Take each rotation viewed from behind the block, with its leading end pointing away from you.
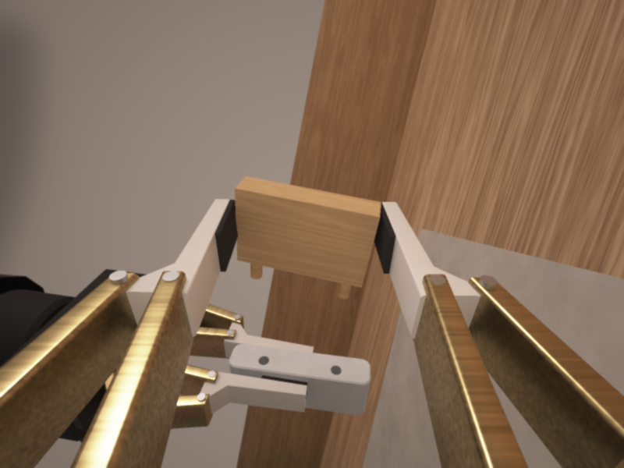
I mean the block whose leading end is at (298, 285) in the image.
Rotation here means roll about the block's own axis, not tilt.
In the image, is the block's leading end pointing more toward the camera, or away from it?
away
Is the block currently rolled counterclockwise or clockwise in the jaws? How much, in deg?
clockwise, 12°
